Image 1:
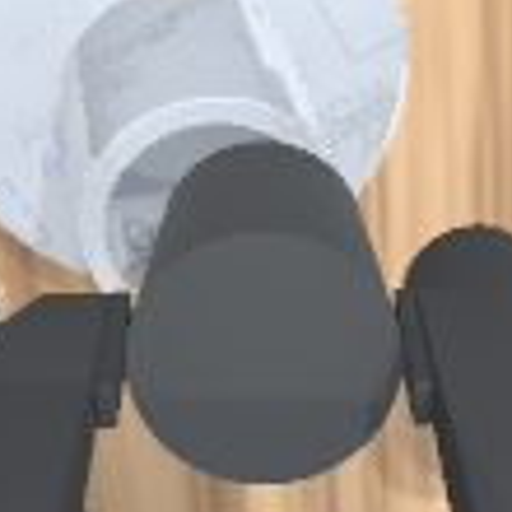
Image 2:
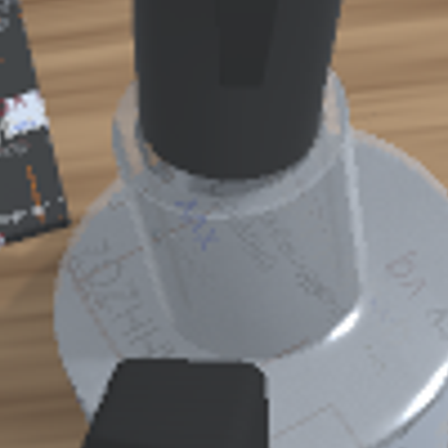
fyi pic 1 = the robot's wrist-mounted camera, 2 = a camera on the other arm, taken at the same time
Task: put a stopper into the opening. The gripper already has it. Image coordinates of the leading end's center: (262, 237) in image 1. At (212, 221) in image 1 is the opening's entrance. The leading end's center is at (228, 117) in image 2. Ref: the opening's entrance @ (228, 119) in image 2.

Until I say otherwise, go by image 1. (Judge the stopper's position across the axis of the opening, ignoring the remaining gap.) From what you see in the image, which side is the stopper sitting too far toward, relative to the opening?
The right
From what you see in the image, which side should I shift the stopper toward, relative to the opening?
The left
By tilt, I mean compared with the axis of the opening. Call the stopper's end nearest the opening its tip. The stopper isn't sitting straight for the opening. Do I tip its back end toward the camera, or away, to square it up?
Away
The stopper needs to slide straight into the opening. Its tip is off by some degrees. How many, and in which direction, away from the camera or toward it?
12 degrees, away from the camera.
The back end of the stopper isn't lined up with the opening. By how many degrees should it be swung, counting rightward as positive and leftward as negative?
+6°
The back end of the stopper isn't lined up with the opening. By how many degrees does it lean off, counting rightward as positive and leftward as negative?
-6°
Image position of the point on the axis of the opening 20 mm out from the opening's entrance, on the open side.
(235, 310)
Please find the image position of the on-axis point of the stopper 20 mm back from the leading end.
(263, 303)
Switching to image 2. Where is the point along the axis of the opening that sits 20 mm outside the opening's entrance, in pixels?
(208, 18)
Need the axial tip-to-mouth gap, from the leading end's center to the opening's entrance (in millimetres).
6
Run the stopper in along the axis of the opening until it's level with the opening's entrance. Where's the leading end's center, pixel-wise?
(234, 148)
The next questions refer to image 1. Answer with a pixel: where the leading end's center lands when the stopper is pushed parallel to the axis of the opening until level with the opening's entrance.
(254, 211)
